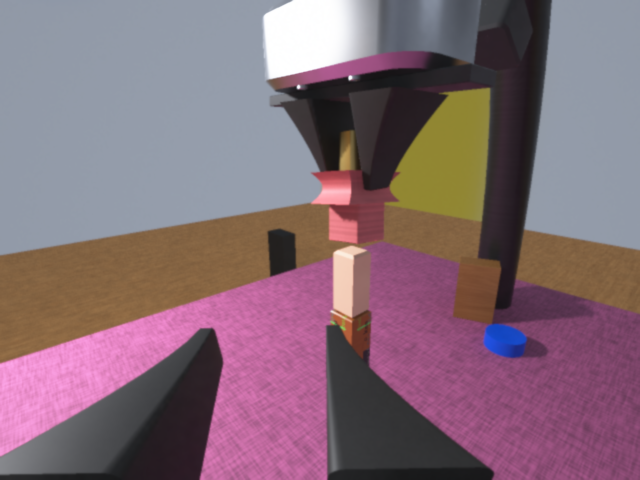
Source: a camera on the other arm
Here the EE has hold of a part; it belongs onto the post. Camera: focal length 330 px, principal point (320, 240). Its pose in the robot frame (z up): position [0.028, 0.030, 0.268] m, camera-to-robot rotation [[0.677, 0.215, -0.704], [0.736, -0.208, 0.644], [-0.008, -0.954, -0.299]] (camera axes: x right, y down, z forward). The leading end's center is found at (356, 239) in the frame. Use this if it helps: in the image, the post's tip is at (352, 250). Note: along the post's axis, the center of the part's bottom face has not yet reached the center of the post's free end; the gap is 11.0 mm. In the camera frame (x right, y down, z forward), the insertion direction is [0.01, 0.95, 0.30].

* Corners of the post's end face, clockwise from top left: (337, 250), (351, 245), (367, 250), (353, 255)
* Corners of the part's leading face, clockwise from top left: (328, 239), (354, 235), (384, 239), (358, 244)
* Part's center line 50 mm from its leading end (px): (357, 146)
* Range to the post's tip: 19.9 cm
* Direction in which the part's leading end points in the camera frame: [0.01, 0.99, 0.15]
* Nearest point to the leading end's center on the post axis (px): (352, 232)
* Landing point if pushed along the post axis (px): (356, 258)
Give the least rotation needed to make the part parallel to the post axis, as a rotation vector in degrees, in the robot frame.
[6, 7, 0]
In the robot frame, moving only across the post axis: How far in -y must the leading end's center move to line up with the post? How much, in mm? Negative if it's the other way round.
-8.4
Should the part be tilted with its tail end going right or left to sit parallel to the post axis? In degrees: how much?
Right, 1.2 degrees
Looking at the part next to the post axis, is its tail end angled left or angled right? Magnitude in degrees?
Left, 1.2 degrees
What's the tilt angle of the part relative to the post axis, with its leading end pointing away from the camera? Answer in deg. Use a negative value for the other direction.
-8.5
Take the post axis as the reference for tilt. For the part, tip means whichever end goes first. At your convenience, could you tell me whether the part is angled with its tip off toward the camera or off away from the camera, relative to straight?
Toward
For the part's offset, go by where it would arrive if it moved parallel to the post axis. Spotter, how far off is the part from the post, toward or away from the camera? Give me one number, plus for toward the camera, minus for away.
+13.2 mm
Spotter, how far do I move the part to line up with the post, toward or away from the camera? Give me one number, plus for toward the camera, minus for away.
-13.2 mm
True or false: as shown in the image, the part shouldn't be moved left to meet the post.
False
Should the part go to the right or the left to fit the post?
It should go to the left.
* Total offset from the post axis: 13.4 mm
